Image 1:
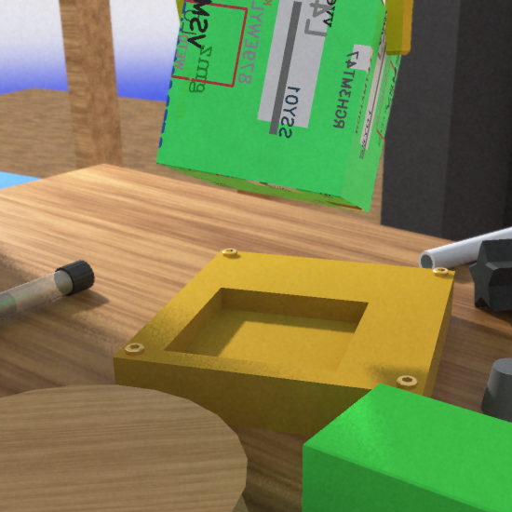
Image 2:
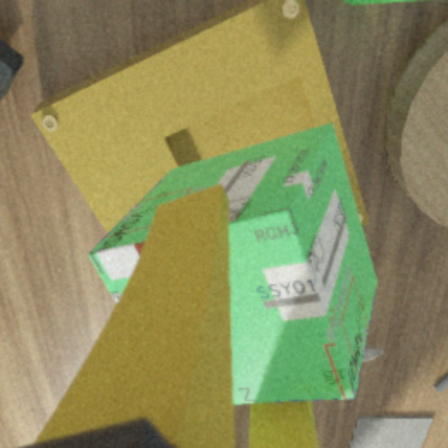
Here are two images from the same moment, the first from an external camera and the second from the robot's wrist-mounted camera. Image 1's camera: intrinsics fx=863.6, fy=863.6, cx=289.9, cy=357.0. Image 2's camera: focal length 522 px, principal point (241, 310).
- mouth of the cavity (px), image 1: (272, 324)
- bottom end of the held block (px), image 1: (270, 190)
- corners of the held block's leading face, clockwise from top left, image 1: (155, 163), (340, 197), (368, 213), (215, 185)
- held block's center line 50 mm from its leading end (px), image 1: (299, 37)
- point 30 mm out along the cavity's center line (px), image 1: (271, 245)
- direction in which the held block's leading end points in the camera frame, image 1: [-0.19, 0.97, 0.13]
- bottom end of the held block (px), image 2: (275, 225)
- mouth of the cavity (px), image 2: (257, 173)
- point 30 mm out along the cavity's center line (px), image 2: (265, 203)
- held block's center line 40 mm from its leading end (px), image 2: (242, 289)
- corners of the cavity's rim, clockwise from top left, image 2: (163, 137), (301, 75), (342, 205), (222, 253)
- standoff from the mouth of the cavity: 49.6 mm
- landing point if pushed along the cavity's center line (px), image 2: (260, 171)
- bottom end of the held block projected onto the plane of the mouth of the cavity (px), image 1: (271, 326)
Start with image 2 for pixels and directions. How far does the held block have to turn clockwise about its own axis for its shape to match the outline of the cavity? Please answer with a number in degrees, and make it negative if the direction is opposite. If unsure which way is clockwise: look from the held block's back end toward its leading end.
-0.6
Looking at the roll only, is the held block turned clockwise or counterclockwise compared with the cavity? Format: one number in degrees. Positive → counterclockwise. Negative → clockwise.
-0.6
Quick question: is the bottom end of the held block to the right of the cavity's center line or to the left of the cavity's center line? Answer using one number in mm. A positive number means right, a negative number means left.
1.4
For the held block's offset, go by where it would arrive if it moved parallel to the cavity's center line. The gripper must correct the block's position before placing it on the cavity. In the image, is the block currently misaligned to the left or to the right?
To the right
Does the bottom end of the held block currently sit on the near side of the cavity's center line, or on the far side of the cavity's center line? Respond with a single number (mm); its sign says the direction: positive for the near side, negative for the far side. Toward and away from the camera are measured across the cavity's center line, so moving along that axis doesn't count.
0.2
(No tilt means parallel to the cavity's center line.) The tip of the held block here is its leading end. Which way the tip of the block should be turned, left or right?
It should be turned to the left.
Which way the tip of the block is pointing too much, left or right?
It points too much to the right.
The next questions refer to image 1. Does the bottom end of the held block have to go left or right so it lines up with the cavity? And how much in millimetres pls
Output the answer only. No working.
right, 0.3 mm
